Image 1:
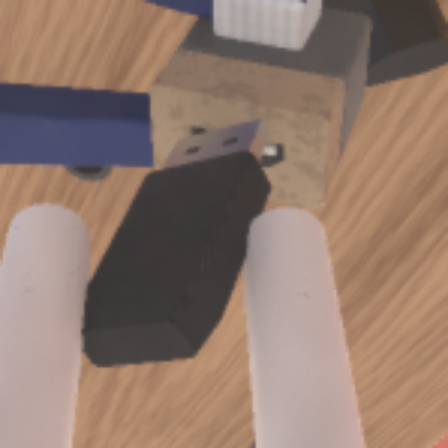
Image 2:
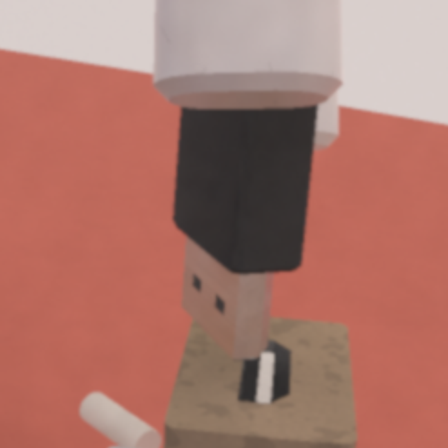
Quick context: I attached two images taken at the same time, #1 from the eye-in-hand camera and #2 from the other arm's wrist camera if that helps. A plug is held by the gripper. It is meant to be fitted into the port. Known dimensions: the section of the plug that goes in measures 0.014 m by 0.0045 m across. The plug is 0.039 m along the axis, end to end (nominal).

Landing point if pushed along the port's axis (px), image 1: [235, 124]
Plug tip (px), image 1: [226, 140]
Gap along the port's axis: 3.9 mm
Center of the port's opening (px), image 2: [266, 369]

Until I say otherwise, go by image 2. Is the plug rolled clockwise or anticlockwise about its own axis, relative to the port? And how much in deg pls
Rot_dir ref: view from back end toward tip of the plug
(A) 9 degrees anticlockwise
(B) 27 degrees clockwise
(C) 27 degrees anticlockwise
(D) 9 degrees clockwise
C

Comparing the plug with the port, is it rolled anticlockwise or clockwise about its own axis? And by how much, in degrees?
27 degrees anticlockwise
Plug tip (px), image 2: [226, 332]
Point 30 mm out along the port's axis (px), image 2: [294, 78]

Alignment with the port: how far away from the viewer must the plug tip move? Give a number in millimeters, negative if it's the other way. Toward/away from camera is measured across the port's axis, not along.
0.2
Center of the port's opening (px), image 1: [236, 148]

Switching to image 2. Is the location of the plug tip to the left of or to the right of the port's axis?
Left

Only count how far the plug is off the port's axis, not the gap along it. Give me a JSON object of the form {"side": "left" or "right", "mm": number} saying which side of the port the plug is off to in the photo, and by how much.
{"side": "left", "mm": 4.4}
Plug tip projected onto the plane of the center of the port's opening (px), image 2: [223, 366]
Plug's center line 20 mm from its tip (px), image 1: [184, 233]

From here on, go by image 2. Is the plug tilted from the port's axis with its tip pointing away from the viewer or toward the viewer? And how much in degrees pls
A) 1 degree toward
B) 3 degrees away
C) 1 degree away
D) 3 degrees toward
D

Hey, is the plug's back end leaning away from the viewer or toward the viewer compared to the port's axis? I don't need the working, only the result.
Away
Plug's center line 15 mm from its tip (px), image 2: [238, 187]
